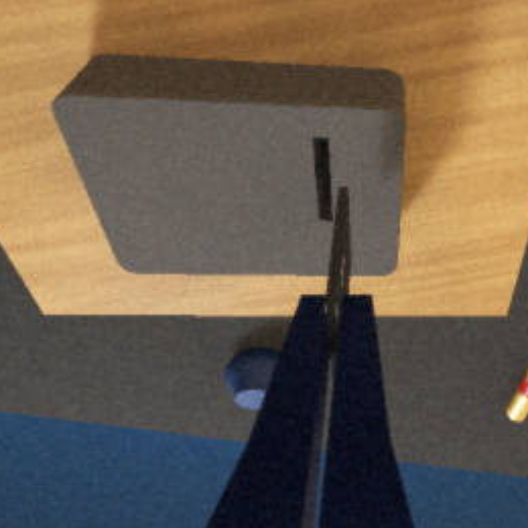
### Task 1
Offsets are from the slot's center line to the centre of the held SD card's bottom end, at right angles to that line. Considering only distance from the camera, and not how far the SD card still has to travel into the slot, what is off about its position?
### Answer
It is too far from the camera

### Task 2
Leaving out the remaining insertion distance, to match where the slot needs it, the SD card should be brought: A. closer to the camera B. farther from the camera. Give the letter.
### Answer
A

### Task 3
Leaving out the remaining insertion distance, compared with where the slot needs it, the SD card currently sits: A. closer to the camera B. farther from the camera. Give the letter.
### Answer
B

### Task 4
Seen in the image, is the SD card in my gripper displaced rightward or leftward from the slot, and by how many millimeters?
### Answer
Rightward, 6 mm

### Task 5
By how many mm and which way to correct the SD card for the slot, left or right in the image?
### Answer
6 mm left

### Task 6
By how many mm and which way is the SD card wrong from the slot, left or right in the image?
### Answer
6 mm right
